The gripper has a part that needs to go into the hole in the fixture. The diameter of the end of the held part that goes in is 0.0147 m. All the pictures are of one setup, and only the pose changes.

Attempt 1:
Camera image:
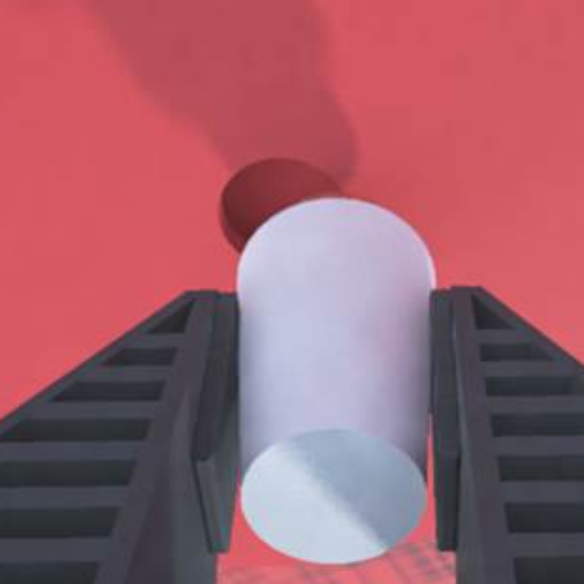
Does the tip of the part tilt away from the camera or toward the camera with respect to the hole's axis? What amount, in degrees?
2° away
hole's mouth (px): [283, 216]

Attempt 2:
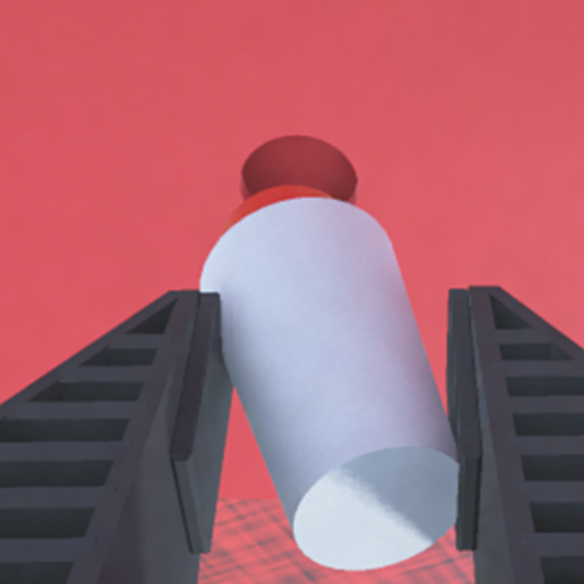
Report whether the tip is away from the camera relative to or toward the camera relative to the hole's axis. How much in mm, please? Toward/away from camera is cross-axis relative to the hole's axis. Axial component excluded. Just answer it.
6.4 mm toward
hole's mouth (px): [299, 186]

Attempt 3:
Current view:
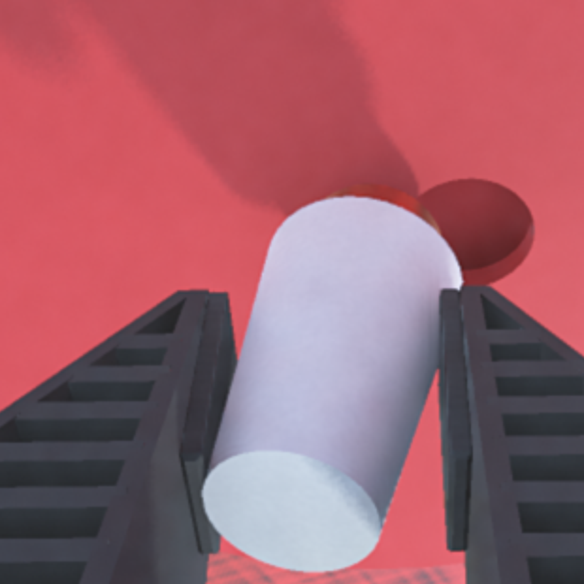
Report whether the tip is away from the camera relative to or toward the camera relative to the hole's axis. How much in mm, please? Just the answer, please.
1.3 mm toward
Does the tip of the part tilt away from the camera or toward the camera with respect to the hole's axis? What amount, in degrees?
1° away
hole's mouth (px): [466, 235]

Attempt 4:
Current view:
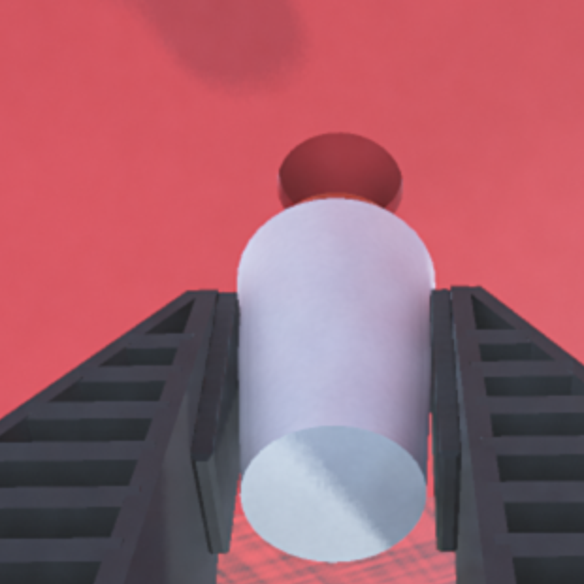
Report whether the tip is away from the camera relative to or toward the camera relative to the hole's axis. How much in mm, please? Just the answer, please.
0.0 mm
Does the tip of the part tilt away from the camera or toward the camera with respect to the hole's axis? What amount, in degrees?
6° away
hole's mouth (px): [340, 187]

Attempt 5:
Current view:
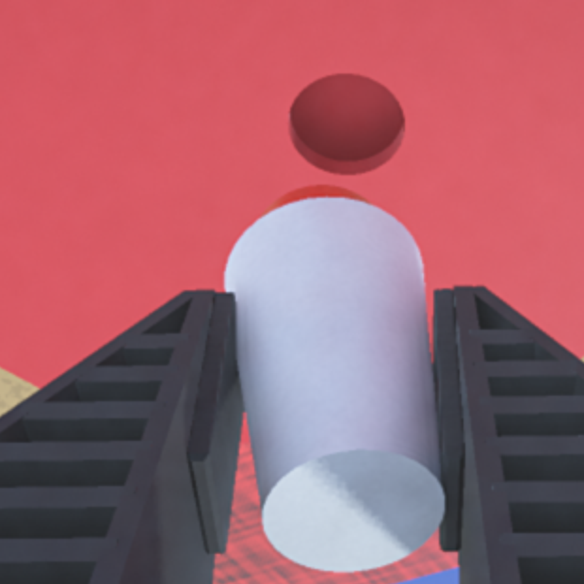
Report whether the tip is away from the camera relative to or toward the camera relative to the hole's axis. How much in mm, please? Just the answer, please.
1.6 mm toward
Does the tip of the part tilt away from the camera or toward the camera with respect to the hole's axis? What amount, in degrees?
2° away
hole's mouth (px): [346, 126]

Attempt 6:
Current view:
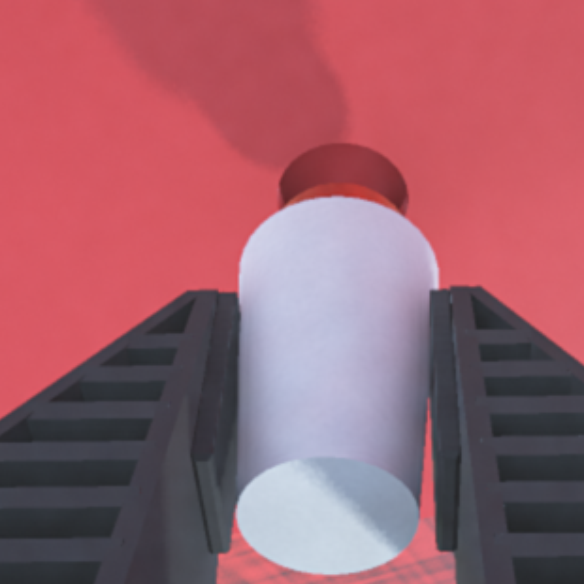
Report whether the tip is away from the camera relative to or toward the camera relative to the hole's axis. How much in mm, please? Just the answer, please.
0.0 mm
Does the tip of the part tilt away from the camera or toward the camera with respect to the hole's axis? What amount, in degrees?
0°
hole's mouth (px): [342, 199]

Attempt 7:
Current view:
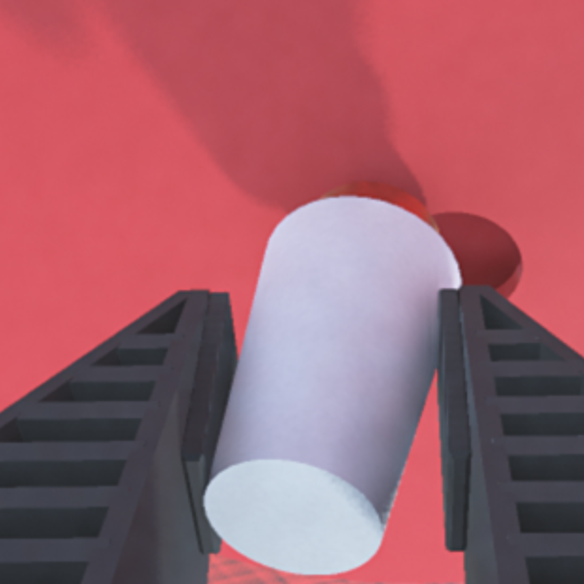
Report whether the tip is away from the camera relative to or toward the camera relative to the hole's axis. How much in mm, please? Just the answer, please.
4.0 mm toward
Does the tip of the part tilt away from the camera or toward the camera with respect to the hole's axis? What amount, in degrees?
1° toward
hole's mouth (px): [454, 266]

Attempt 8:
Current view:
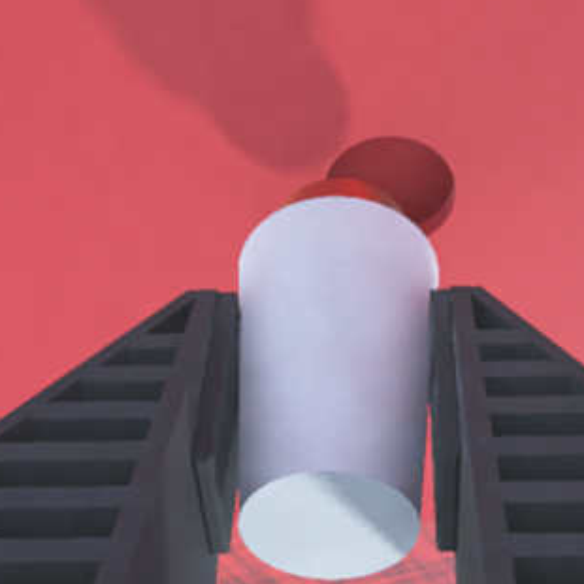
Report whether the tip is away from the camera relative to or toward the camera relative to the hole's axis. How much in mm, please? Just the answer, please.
0.3 mm away
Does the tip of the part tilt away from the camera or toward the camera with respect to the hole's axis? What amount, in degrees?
3° toward
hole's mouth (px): [389, 193]
